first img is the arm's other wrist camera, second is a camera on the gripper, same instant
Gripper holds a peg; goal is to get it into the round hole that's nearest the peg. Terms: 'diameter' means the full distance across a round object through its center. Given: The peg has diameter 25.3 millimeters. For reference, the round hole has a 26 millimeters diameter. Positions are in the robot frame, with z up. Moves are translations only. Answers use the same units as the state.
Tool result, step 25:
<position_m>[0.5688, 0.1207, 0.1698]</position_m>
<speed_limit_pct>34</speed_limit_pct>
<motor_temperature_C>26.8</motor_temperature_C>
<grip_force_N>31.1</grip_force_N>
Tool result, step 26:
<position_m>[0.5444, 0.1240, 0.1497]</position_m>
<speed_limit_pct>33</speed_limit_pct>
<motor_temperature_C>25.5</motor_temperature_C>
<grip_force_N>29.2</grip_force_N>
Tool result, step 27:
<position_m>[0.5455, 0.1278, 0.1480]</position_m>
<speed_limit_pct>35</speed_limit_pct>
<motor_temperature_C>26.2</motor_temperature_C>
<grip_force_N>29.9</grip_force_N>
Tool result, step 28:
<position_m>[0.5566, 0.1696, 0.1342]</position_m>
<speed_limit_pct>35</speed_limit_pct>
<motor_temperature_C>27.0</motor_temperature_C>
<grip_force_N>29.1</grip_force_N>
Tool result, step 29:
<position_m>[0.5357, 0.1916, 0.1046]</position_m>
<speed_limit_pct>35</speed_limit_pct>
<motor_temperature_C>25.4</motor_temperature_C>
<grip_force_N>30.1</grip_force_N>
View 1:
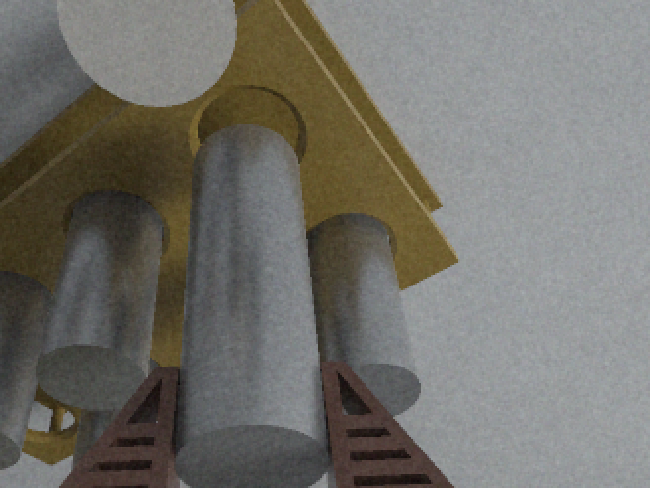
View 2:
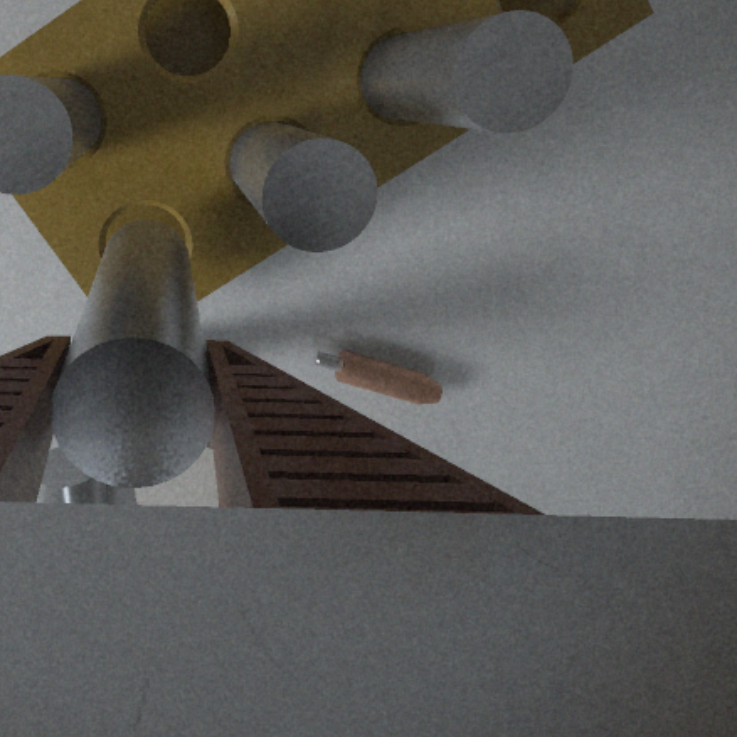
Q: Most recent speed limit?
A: 35%
